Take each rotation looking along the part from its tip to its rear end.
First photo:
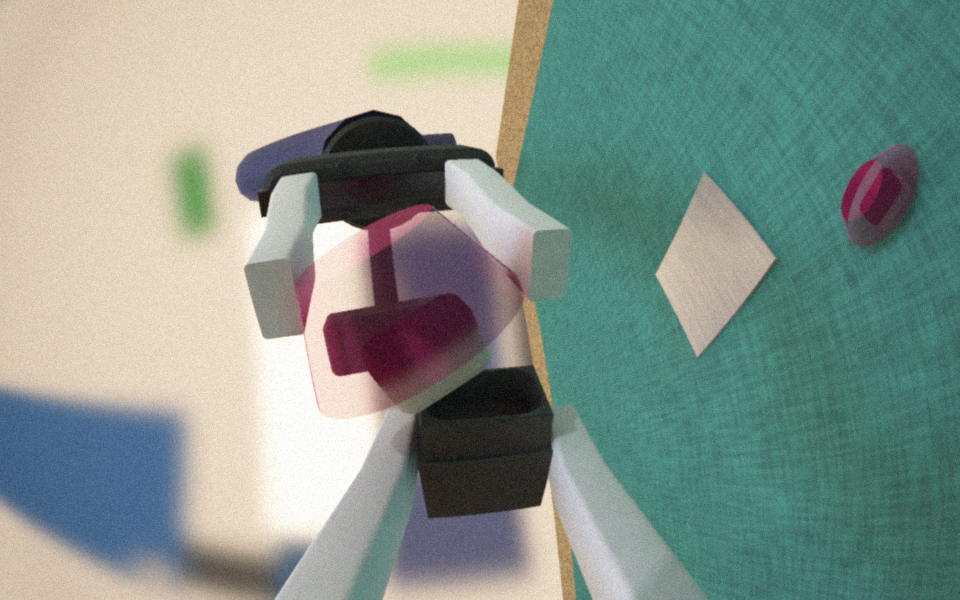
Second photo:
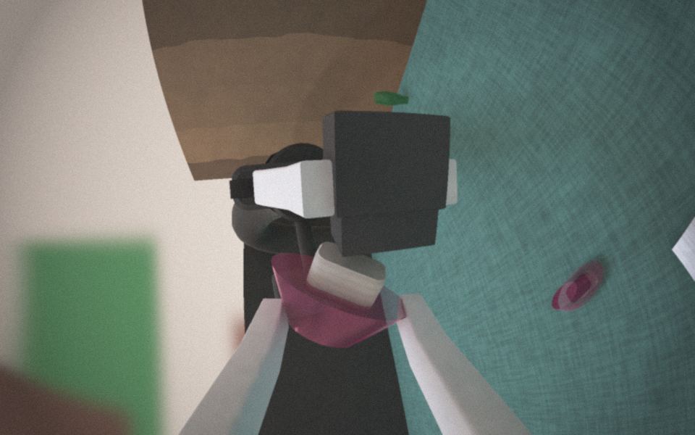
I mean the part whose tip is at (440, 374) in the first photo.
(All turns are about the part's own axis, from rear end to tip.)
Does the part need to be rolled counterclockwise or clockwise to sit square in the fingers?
counterclockwise

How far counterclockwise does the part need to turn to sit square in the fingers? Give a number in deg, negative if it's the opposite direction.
+12
